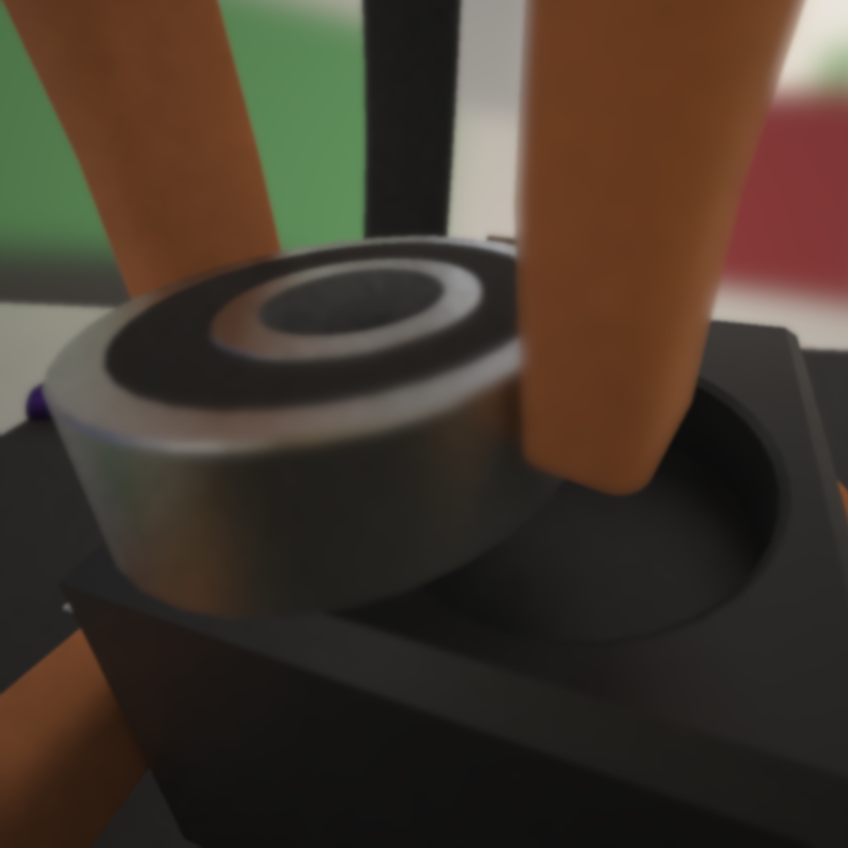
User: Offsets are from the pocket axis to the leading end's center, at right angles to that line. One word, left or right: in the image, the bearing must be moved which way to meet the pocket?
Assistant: right
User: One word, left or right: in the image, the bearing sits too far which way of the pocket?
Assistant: left
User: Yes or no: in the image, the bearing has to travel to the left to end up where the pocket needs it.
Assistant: No
